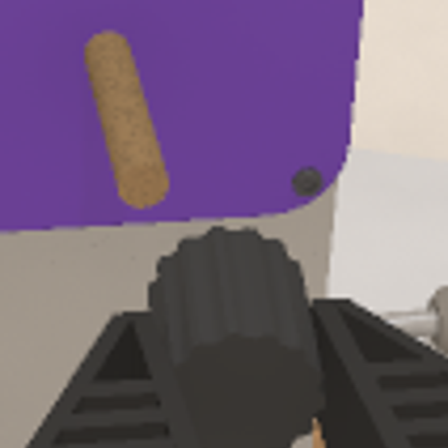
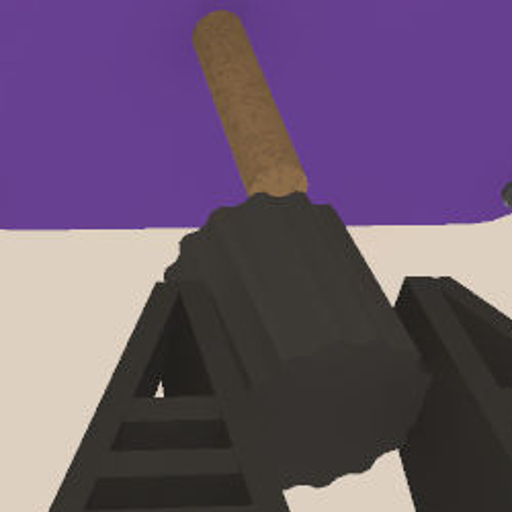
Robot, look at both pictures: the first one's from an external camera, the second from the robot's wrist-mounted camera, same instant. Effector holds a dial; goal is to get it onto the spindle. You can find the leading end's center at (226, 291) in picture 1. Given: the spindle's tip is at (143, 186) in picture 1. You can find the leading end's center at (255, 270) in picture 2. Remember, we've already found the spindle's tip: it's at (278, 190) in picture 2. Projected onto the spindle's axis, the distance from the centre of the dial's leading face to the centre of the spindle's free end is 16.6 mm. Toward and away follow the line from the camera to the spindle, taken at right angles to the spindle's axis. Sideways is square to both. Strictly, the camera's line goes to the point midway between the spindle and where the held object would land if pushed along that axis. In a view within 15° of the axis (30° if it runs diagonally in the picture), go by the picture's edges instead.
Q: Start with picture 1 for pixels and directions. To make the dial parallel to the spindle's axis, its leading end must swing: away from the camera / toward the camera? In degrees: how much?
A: toward, 1 degree
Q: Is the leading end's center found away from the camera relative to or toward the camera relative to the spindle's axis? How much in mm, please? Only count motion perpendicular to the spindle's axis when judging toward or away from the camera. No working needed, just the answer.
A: away, 5.0 mm
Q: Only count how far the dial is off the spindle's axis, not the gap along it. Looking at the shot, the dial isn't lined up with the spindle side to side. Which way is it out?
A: Right
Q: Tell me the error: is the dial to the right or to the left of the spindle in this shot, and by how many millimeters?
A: To the right, 5.5 millimeters
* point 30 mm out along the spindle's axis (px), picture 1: (187, 345)
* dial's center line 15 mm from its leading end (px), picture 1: (238, 376)
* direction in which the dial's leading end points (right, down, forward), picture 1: [-0.04, -0.59, 0.81]
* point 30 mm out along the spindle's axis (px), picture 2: (359, 398)
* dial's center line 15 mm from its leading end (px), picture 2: (312, 384)
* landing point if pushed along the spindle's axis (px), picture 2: (218, 163)
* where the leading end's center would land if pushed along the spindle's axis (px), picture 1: (199, 207)
